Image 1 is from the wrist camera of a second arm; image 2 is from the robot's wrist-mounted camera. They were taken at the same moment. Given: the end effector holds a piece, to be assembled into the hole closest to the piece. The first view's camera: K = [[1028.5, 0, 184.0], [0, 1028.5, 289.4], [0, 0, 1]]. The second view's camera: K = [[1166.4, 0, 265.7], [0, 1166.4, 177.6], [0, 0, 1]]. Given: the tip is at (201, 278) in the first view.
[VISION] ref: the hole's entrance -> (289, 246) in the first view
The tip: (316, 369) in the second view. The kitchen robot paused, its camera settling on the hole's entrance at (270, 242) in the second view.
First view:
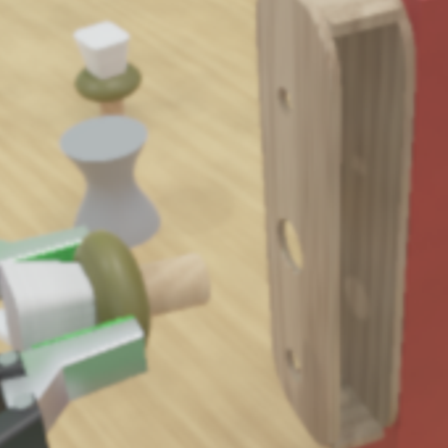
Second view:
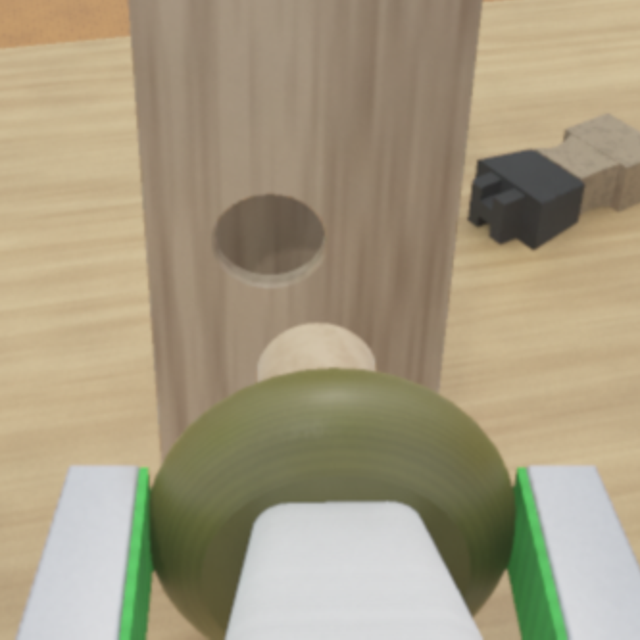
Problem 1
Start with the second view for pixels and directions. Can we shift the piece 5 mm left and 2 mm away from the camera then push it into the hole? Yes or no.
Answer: No. Swing the piece's back end 6° away from the camera, pivoting on its tip. Then make that move, and push it straight in.
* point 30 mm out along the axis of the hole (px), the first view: (185, 276)
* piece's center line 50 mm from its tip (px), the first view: (12, 321)
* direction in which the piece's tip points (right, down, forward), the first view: [0.93, -0.21, 0.29]
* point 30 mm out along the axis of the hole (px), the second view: (270, 399)
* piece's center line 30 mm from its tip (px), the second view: (335, 568)
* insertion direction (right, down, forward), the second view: [0.00, -0.55, 0.83]
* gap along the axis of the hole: 27 mm
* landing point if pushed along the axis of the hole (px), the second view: (308, 230)
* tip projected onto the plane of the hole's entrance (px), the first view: (297, 250)
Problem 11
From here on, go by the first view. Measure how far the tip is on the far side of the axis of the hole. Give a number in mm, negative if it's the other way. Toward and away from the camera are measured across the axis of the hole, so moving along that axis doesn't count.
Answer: -5
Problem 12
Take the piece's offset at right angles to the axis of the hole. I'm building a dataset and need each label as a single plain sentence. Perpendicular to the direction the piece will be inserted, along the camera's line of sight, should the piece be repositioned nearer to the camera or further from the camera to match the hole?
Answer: It should be repositioned further from the camera.
